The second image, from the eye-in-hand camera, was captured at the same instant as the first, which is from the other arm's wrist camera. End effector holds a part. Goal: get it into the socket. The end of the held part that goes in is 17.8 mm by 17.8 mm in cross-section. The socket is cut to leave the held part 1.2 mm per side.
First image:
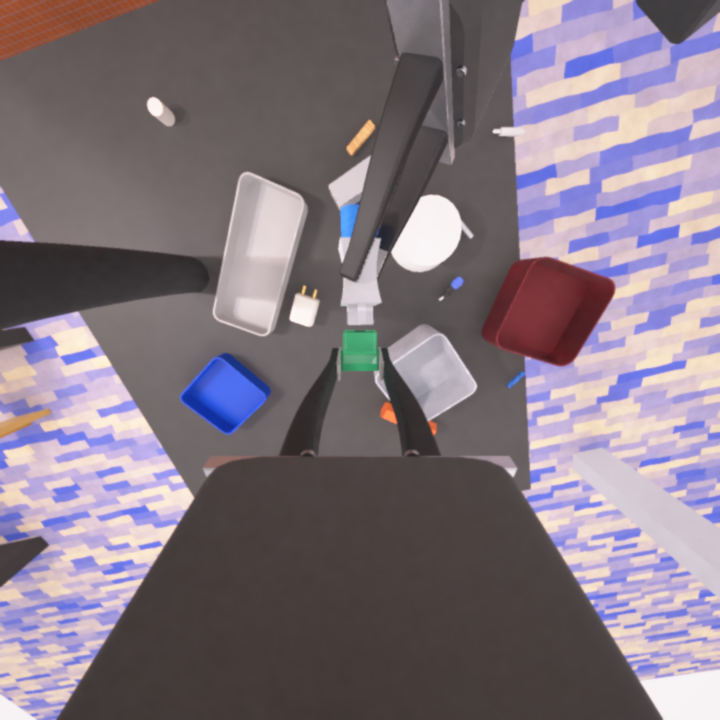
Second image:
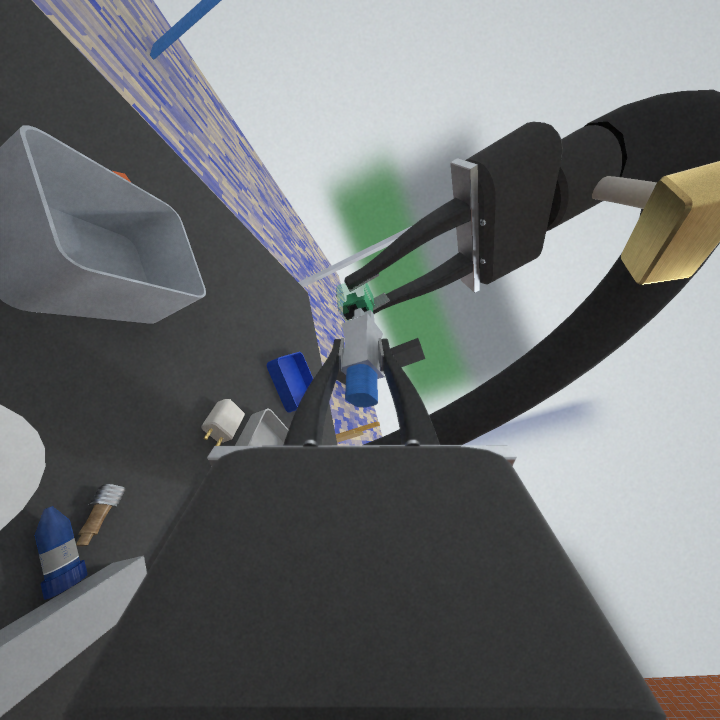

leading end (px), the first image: (360, 324)
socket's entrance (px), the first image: (359, 331)
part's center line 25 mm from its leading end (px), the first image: (359, 288)
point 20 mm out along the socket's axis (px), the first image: (359, 303)
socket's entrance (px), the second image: (355, 313)
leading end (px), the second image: (363, 315)
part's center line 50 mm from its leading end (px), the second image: (362, 367)
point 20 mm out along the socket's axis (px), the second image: (356, 331)
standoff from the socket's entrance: 5.0 mm
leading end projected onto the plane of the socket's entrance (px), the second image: (362, 311)
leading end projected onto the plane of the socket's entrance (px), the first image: (360, 331)
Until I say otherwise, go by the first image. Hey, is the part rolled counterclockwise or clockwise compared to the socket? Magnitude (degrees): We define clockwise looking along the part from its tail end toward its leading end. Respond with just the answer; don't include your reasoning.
counterclockwise, 8°
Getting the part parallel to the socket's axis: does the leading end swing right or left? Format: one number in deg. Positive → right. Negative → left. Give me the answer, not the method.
-1
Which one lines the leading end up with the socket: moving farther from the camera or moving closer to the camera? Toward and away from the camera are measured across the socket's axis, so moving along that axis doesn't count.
farther
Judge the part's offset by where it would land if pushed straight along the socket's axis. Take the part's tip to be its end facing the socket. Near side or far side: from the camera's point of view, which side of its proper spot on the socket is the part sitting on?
Near side
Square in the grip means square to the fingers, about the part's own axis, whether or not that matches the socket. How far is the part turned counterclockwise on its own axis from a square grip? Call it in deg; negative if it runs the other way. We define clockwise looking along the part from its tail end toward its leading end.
30
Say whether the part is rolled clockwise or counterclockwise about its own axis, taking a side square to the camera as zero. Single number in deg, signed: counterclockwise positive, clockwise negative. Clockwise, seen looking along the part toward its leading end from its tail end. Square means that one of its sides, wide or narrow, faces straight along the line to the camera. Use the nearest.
8
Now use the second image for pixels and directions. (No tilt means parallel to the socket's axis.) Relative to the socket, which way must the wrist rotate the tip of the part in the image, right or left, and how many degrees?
Left, 2 degrees
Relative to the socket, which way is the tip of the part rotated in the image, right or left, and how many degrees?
Right, 2 degrees
